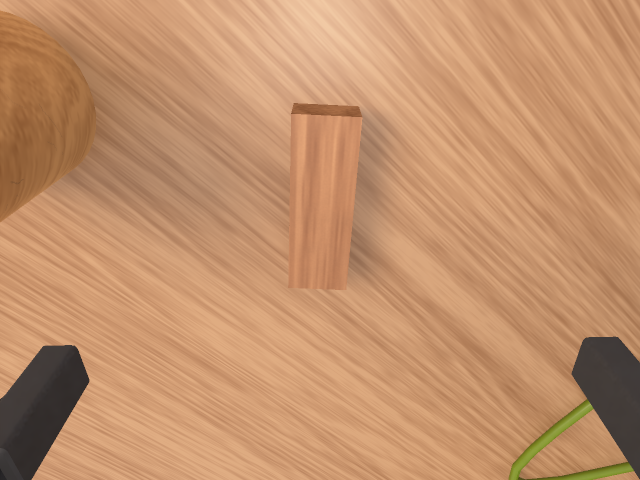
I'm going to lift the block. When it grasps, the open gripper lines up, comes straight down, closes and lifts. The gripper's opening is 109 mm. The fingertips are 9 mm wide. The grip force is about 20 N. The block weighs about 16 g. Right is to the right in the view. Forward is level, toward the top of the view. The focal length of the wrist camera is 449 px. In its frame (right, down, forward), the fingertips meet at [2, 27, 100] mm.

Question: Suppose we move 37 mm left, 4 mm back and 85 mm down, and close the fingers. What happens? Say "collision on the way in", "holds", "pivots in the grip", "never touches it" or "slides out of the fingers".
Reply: holds

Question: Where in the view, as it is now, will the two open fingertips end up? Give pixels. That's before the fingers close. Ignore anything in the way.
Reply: [93, 214] and [370, 208]
